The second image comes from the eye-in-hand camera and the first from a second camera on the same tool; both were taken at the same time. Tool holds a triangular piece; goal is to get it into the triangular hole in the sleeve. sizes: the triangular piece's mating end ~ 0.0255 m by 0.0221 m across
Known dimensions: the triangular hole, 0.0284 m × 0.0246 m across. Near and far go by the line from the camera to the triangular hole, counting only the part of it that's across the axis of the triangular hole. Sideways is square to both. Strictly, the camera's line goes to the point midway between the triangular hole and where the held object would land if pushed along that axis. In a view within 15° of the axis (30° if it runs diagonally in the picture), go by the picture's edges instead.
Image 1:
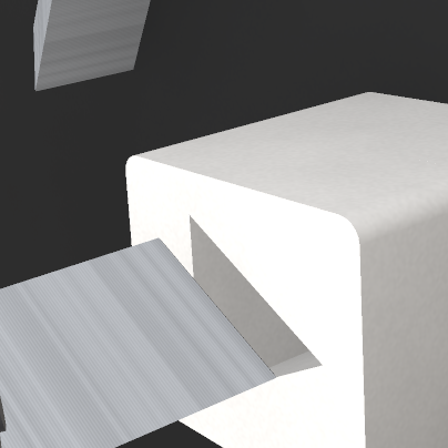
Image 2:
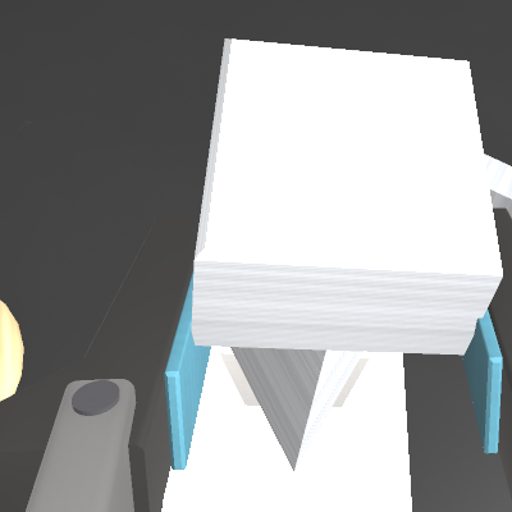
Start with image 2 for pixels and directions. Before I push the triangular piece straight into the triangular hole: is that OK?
Yes. It's lined up and straight, so push it straight in.

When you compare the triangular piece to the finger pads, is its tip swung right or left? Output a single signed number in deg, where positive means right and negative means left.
-8
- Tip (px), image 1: [201, 338]
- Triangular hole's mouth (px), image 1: [233, 324]
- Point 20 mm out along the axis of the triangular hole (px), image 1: [116, 370]
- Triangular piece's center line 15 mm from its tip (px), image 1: [111, 373]
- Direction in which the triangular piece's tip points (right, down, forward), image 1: [0.85, -0.21, 0.48]
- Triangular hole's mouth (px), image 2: [294, 399]
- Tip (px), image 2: [296, 385]
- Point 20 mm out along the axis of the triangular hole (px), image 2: [306, 347]
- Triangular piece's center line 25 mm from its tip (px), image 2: [312, 314]
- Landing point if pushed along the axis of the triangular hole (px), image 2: [293, 399]
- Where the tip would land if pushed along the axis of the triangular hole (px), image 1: [234, 325]
